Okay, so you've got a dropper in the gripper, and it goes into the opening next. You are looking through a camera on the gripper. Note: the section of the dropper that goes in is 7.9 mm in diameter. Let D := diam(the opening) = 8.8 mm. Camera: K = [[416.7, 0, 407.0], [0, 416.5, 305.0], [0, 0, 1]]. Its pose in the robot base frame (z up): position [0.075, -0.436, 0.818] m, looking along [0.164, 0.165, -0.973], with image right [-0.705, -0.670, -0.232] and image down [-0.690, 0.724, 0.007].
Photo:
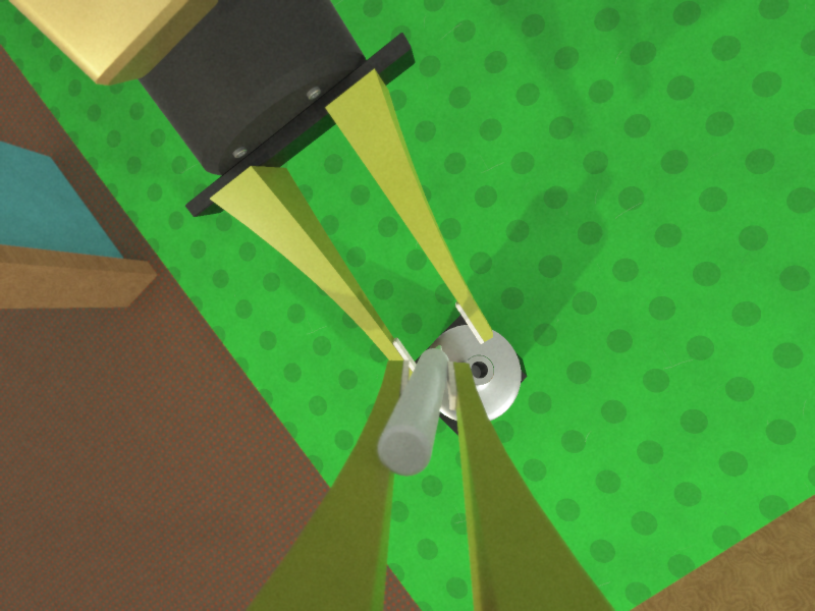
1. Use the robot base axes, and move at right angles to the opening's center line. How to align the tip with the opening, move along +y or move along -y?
-y
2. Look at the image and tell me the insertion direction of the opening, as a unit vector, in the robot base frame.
[0.00, 0.30, -0.95]
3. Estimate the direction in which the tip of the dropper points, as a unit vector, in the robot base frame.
[0.14, -0.04, -0.99]
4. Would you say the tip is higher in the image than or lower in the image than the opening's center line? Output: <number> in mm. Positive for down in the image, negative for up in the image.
-7
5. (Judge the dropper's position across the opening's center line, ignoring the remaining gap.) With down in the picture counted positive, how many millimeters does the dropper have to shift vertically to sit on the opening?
7 mm
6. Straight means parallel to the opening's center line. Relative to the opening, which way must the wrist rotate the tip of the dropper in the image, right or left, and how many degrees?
Left, 8 degrees
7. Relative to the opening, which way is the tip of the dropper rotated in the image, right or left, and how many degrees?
Right, 8 degrees
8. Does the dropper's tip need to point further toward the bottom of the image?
Yes
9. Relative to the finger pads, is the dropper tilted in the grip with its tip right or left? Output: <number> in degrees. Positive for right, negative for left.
7
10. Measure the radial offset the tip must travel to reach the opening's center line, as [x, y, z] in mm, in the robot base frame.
[-21.0, -10.3, -3.2]
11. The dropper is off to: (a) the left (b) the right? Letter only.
a
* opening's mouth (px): [479, 369]
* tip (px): [439, 347]
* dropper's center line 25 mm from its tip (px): [434, 362]
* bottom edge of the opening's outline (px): [479, 378]
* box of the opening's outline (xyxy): [470, 361, 487, 378]
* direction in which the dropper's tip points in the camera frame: [0.15, -0.13, 0.98]
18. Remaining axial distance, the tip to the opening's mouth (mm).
Unclear from nearly end-on: probably 25 to 48 mm. A side view would help.
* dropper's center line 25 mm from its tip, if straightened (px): [443, 339]
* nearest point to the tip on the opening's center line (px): [493, 364]
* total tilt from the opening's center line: 21°
